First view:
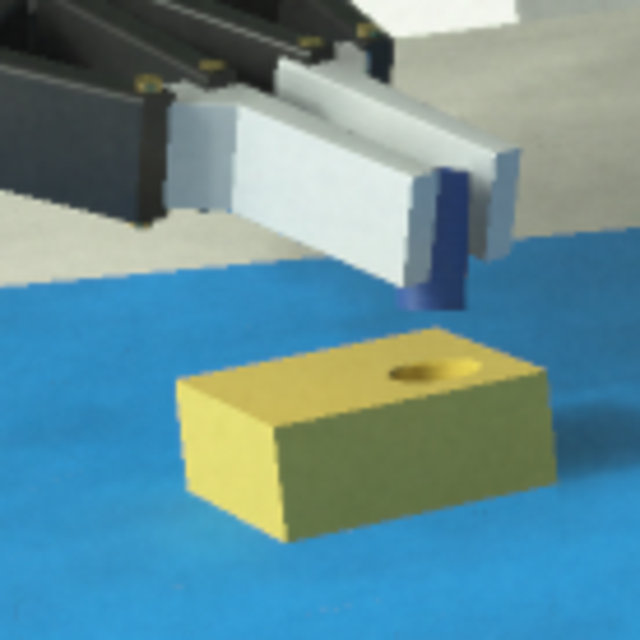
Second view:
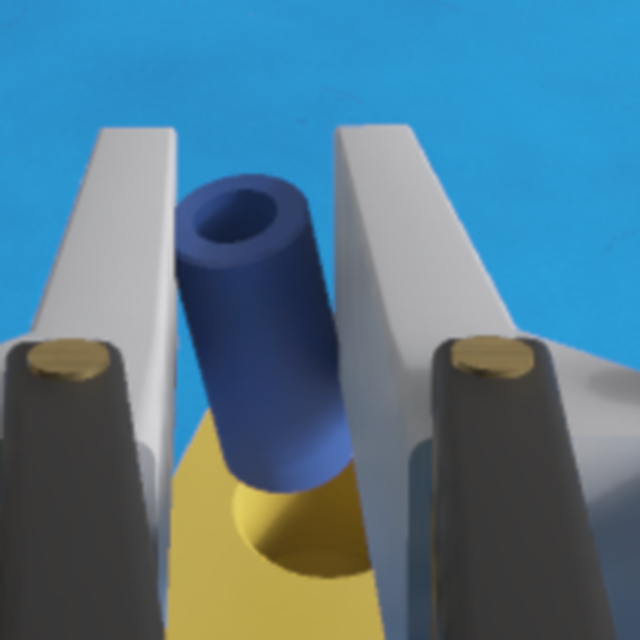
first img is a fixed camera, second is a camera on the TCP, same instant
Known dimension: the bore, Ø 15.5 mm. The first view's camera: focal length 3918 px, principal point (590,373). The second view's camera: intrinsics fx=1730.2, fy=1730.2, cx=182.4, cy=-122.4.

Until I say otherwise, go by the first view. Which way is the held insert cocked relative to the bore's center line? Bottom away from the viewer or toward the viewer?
Toward

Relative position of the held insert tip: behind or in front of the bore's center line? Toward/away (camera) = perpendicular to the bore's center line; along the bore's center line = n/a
Behind

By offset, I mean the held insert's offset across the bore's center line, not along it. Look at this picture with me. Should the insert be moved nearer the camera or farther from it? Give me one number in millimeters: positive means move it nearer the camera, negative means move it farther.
+4 mm

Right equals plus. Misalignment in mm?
1 mm

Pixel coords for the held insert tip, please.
(431,308)

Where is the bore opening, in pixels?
(434,370)

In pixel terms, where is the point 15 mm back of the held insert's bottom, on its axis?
(434,222)

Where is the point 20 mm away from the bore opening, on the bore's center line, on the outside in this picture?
(422,258)

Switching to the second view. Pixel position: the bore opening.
(323,507)

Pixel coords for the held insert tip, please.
(290,440)

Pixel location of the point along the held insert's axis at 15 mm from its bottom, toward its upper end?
(257,306)

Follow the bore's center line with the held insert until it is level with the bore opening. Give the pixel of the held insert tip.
(289,528)

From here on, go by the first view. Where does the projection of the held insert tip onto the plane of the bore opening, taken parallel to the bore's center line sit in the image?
(437,364)

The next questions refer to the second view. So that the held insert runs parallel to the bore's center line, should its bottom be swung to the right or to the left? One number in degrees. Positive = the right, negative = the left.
-11
